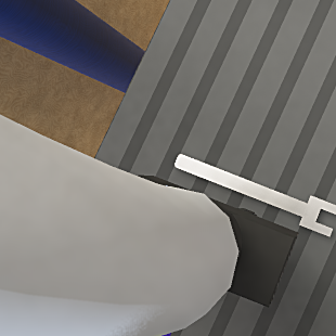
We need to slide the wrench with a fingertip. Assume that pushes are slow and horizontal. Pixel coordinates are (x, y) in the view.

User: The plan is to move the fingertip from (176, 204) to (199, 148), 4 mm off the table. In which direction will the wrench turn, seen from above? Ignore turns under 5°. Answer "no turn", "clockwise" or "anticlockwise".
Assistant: clockwise
